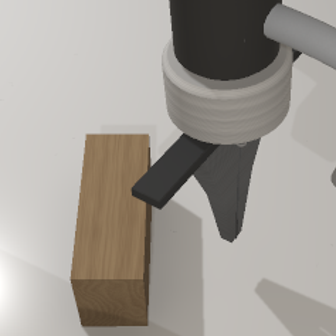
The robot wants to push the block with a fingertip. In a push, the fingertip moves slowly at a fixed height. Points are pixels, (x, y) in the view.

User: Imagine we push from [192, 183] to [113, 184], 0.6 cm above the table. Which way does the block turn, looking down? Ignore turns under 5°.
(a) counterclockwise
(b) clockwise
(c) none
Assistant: a
